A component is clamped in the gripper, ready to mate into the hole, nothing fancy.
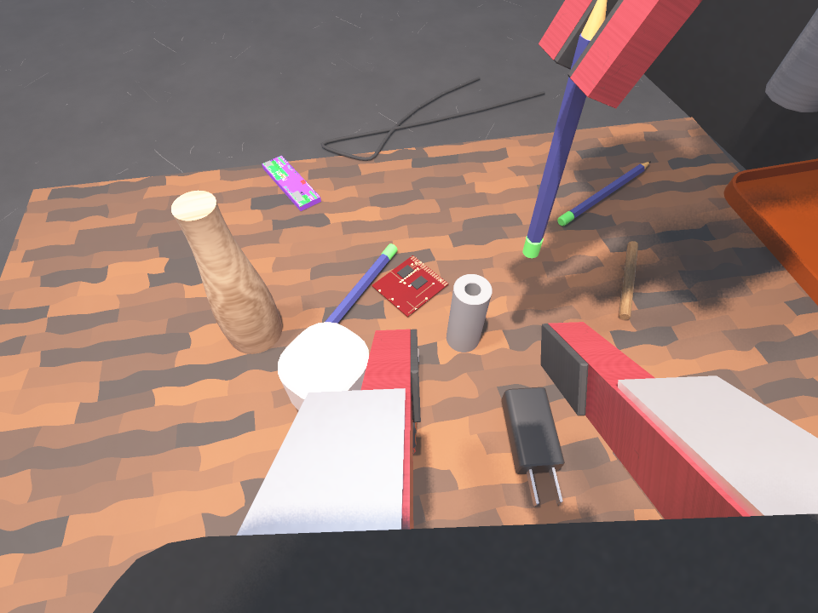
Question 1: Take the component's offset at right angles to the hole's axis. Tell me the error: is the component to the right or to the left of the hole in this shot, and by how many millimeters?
To the right, 25 millimeters
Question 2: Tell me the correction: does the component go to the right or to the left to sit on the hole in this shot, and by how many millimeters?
To the left, 25 millimeters
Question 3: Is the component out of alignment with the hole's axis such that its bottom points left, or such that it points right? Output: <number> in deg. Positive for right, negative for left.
2
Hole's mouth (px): (472, 288)
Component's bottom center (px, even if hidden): (530, 253)
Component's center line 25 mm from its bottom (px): (540, 217)
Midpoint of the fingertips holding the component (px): (575, 75)
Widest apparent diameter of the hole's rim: 16 px
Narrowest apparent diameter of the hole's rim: 13 px
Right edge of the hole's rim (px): (480, 290)
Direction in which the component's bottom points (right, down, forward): [0.02, 0.56, 0.83]
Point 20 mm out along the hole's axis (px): (477, 266)
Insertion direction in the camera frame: [-0.02, 0.56, 0.83]
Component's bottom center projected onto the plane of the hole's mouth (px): (516, 294)
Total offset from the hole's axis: 25 mm
